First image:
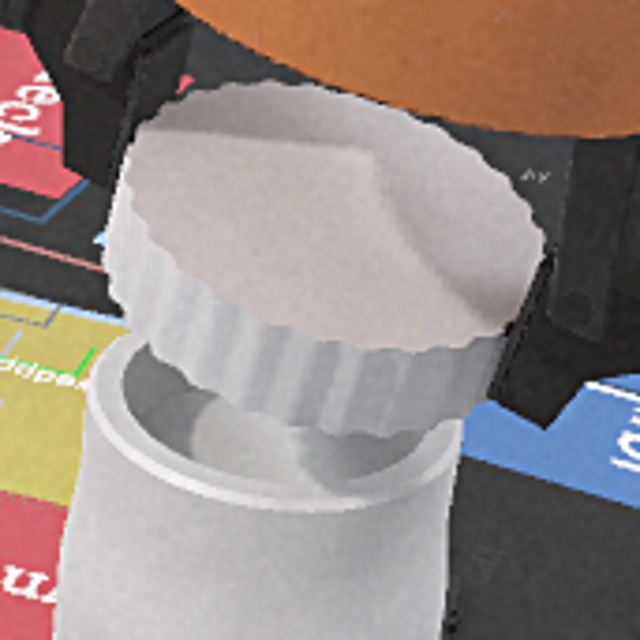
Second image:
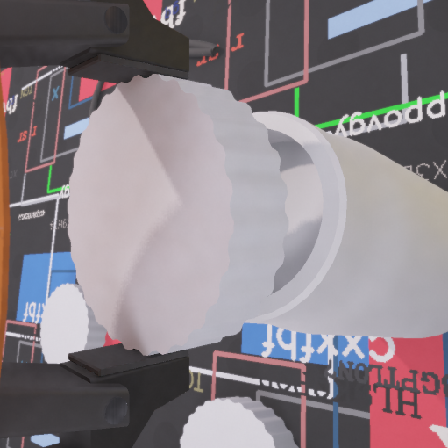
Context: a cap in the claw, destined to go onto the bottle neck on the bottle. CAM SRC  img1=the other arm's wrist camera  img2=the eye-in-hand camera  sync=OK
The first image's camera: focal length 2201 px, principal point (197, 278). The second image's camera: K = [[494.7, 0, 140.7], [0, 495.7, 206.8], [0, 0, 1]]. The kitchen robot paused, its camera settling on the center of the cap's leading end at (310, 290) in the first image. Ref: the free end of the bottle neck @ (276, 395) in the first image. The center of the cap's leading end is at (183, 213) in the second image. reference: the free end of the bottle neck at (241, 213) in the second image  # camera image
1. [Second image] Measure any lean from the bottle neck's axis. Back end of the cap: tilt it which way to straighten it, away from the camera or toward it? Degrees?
Toward the camera, 2°
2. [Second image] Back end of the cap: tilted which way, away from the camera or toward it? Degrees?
Away from the camera, 2°
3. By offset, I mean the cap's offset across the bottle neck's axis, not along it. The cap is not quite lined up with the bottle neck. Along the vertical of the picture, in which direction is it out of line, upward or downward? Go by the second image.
Downward
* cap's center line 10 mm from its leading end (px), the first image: (331, 228)
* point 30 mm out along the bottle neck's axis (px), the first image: (303, 192)
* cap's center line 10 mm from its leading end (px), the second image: (145, 214)
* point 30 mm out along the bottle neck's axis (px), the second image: (146, 185)
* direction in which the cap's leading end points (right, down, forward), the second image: [0.81, 0.00, 0.59]
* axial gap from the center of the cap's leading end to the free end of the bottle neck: 17.7 mm
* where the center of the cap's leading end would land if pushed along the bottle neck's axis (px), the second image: (235, 227)
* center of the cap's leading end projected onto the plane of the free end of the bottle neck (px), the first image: (294, 408)
